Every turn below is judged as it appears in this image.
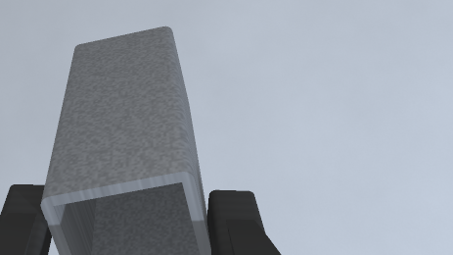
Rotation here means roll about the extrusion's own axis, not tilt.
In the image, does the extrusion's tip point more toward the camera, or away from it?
away
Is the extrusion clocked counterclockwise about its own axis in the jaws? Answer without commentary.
yes
